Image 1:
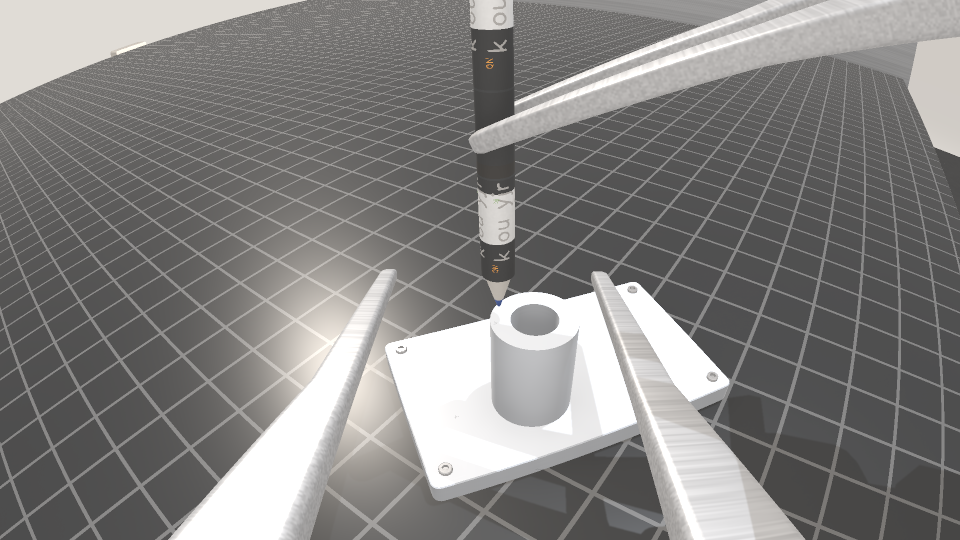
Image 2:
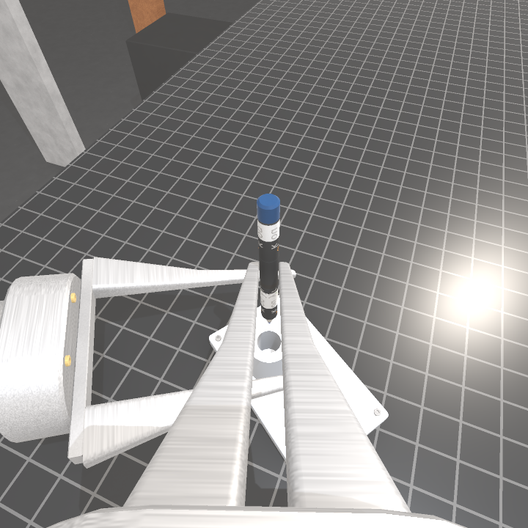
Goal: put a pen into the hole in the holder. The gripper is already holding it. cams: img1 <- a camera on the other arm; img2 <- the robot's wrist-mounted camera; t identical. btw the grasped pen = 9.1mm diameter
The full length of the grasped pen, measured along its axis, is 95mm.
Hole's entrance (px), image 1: (534, 319)
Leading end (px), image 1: (498, 305)
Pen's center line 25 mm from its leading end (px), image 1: (497, 229)
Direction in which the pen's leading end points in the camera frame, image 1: [0.03, 0.81, 0.59]
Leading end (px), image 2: (269, 322)
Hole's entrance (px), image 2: (269, 341)
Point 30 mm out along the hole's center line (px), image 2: (269, 315)
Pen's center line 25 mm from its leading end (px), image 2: (269, 299)
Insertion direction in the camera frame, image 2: [0.00, 0.61, 0.79]
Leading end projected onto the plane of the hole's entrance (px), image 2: (269, 325)
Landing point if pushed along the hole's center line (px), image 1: (498, 313)
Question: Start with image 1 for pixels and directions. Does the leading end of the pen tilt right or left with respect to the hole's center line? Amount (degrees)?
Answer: 1 degree right
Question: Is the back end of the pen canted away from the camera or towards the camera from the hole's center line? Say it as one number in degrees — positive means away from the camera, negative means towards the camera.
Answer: -1
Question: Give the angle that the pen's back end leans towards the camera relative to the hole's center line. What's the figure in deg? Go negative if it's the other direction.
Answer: 1
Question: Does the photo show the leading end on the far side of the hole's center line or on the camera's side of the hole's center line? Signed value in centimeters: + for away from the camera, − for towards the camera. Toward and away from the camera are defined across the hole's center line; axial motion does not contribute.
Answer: 0.2
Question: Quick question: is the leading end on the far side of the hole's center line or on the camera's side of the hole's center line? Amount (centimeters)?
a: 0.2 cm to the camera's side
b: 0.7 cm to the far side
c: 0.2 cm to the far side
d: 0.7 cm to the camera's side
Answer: c
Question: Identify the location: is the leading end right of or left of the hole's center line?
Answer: Left
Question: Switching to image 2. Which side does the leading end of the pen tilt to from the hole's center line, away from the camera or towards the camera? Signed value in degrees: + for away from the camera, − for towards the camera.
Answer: 0
